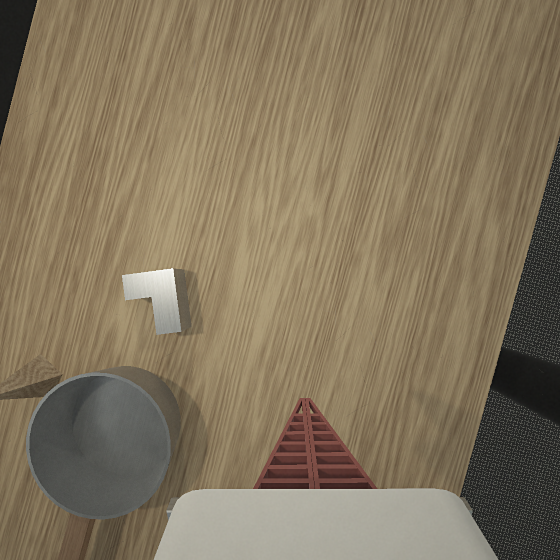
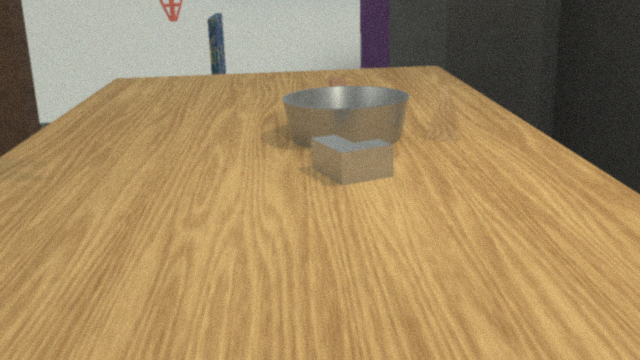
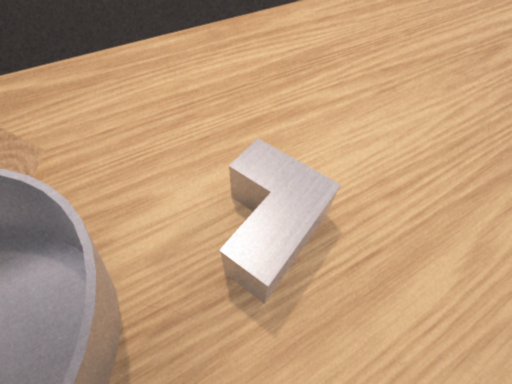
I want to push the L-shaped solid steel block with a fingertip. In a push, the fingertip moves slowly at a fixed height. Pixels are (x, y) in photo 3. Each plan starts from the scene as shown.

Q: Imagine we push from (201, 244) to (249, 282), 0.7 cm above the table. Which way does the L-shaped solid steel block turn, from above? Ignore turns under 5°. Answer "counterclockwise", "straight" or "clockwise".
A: counterclockwise

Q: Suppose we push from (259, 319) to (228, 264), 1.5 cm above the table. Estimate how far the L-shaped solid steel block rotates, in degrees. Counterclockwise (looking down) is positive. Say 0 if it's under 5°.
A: -9

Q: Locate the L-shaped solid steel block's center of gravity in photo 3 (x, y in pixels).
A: (275, 213)

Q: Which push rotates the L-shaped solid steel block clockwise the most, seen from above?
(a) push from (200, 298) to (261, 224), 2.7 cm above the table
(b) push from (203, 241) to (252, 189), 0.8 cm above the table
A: (b)

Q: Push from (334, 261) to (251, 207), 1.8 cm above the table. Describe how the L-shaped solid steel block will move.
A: It slides, and turns clockwise by about 40° (seen from above).

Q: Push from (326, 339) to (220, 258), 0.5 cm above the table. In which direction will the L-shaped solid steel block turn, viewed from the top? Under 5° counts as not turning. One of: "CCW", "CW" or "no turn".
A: CW

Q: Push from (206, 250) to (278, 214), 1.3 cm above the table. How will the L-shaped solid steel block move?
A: It slides, and turns counterclockwise by about 30° (seen from above).

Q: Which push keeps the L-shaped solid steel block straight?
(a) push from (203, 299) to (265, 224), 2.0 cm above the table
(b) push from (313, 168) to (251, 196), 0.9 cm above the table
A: (a)

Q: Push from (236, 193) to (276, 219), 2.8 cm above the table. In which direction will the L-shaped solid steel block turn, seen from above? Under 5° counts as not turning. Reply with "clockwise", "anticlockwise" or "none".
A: anticlockwise

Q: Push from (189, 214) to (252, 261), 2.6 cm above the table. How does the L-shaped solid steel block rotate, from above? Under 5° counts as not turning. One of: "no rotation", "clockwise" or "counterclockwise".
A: counterclockwise
